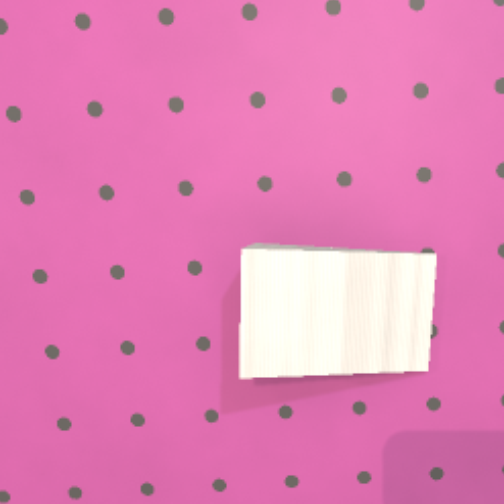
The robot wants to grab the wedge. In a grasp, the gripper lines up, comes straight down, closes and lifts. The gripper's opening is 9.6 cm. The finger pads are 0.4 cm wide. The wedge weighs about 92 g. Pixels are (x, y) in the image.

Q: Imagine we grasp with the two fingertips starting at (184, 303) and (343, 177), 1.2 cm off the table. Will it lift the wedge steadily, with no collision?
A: No.
